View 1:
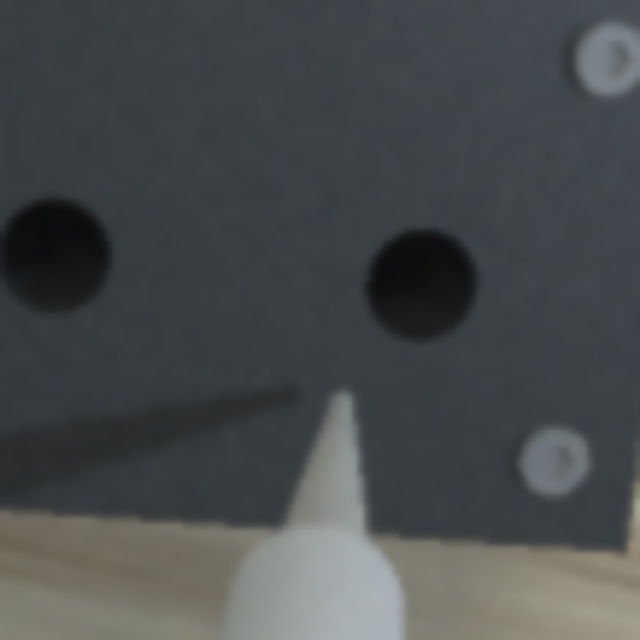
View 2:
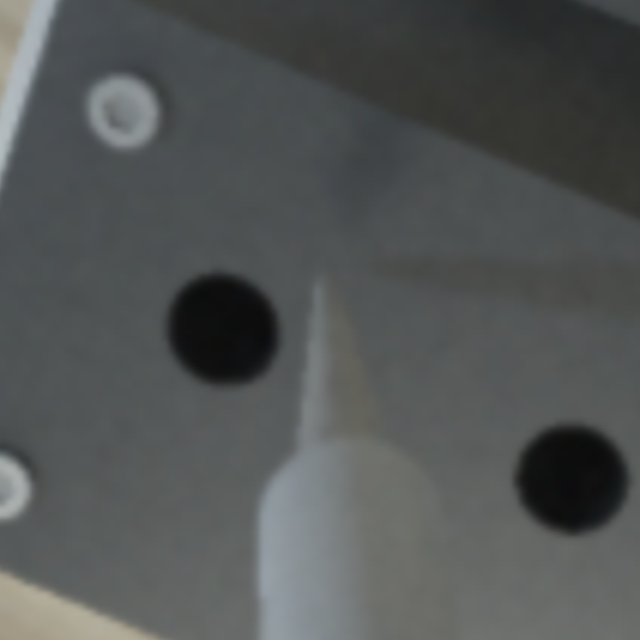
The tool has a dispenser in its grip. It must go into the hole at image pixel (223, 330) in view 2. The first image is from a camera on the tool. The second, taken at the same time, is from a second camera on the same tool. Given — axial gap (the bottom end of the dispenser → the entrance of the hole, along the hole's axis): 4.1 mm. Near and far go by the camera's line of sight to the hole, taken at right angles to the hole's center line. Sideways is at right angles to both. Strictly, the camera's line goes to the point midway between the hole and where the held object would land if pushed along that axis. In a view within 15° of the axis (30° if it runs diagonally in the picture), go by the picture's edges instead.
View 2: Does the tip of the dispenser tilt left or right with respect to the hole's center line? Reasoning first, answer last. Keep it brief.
Tip at [325, 283]
30 mm back along its center line: [345, 472]
If it were straight, that would be at [227, 467]
The difference has a component of 104.5 px right
At about 21.53 px/mm, that's 104.5 / 21.53 = 4.9 mm
Its tail end leans asin(4.9 / 30) = 9° that way, so its tip points left
Final answer: Left
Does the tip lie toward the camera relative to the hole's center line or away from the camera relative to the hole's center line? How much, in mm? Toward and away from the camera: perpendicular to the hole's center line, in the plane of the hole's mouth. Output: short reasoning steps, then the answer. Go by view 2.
View 2: tip at [325, 283], hole at [223, 330]
View 1: tip at [341, 401], hole at [421, 285]
Let g be the gap along the axis, d the offset away from view 2's camera, and s the offset to the right in view 2
s ≈ 3.6 mm
In view 2 it looks -5.1 mm out along the axis: 0.34 g + 0.94 d - 0.03 s = -5.1
In view 1 it looks 1.7 mm out along the axis: 0.25 g - 0.53 d - 0.81 s = 1.7
Solving: g = 4.1 mm, d = -6.8 mm
Final answer: Toward, 6.8 mm
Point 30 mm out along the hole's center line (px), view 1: [523, 398]
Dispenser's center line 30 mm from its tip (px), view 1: [321, 562]
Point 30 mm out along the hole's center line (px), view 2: [112, 514]
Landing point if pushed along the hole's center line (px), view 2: [337, 262]
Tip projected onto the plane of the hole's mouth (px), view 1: [331, 385]
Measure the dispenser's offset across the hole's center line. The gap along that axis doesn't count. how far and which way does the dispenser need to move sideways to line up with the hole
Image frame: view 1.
5.2 mm right
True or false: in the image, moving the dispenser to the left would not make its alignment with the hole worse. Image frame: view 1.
False
